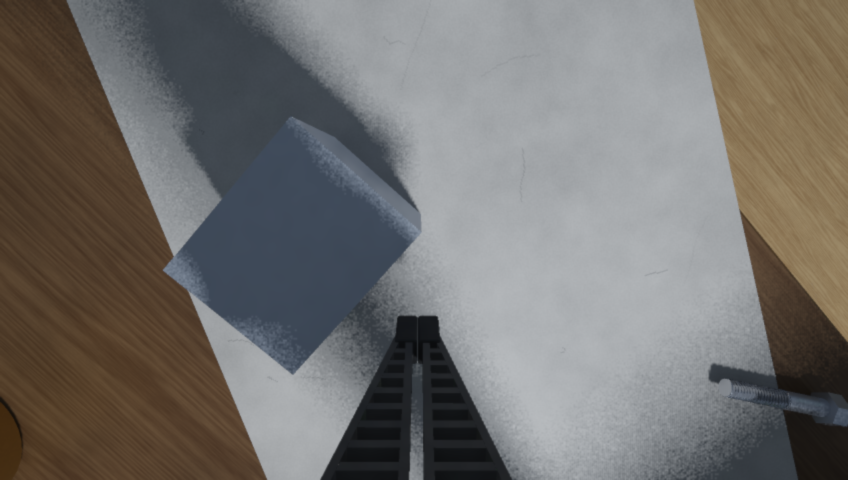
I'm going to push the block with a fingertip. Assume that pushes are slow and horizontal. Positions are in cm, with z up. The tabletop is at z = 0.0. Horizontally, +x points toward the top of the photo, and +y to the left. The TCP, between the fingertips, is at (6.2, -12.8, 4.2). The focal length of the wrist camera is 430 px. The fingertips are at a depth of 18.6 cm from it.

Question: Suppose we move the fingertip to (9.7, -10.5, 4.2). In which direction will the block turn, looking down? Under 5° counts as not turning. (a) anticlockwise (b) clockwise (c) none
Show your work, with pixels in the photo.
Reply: The push goes from (417, 326) to (364, 247).
In the photo, it goes mostly up.
The center of mass is at (317, 236).
The push's line passes right of the center of mass.
Pushing up, right of the center of mass, turns it counterclockwise.
Answer: a

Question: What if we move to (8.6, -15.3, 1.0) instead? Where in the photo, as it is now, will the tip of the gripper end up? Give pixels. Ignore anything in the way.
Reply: (467, 259)

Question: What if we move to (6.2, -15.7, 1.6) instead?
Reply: (476, 308)

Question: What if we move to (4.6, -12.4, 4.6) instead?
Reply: (409, 366)
